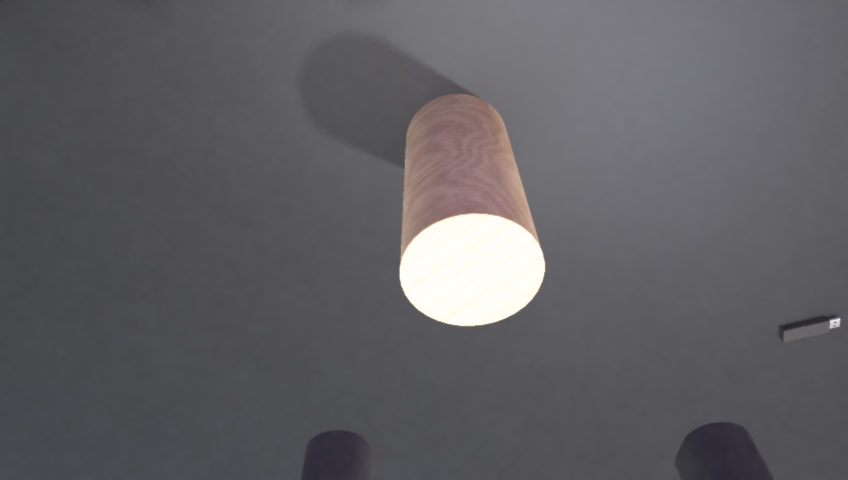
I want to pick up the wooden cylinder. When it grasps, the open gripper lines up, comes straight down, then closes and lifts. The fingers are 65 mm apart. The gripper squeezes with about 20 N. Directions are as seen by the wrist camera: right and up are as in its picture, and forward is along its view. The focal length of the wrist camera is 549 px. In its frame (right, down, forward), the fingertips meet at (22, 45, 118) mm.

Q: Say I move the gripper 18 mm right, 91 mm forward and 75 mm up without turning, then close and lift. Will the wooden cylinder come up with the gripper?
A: No.
